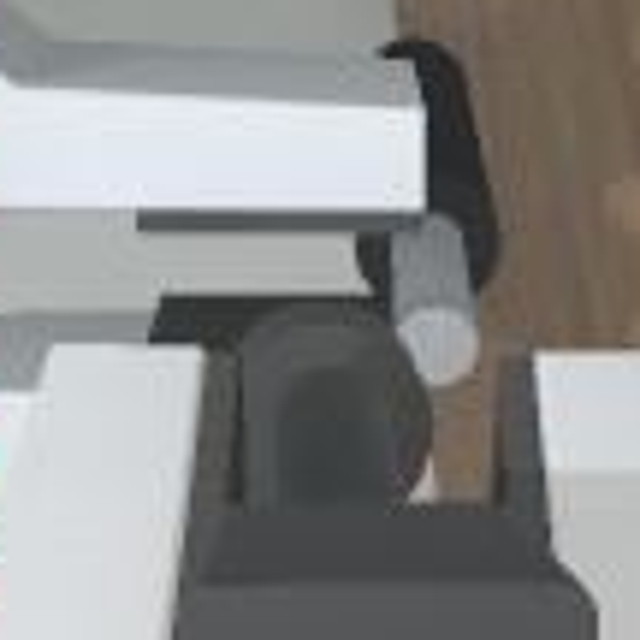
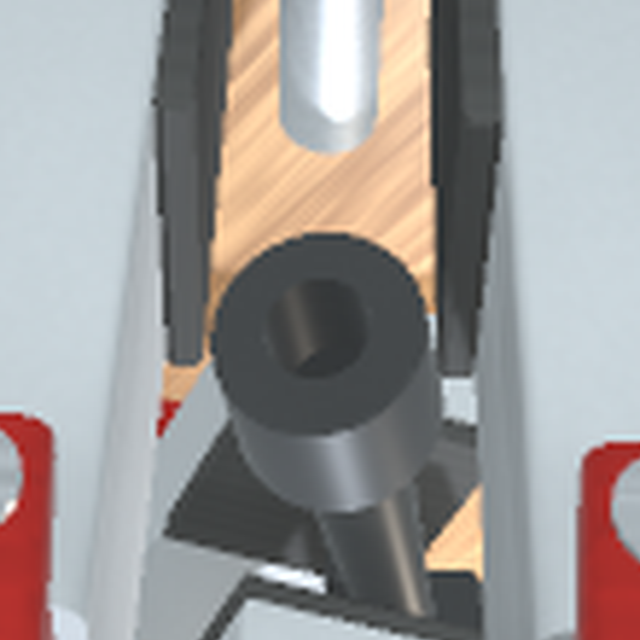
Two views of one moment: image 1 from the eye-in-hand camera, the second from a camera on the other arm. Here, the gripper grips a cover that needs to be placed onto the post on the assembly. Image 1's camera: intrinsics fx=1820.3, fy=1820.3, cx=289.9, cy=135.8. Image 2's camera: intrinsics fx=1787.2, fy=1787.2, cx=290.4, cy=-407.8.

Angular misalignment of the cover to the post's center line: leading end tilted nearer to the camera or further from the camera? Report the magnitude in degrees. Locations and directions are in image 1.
further, 10°

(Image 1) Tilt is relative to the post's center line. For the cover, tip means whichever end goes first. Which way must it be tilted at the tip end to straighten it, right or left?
right

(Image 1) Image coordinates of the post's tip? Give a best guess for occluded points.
(436, 346)

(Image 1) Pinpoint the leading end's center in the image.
(322, 397)

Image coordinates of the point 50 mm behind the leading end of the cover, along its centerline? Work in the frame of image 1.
(358, 598)

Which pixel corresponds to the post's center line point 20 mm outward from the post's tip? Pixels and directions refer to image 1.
(444, 438)

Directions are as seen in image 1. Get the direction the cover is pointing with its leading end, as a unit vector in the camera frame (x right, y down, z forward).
[-0.02, -0.07, 1.00]

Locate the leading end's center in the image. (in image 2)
(317, 327)

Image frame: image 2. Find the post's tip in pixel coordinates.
(327, 114)

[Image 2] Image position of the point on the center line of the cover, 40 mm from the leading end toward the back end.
(388, 582)

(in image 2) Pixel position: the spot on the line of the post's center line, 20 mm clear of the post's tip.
(322, 283)

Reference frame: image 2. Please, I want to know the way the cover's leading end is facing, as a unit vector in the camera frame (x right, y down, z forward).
[-0.16, -0.79, -0.59]

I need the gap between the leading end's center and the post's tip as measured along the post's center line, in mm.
12 mm

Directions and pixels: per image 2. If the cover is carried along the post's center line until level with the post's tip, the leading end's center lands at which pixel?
(320, 223)

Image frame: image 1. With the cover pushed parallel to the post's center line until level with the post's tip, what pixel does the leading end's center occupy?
(326, 346)

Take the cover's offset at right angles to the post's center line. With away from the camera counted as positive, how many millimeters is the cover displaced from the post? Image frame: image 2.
-10 mm

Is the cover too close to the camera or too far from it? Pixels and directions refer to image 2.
Too close
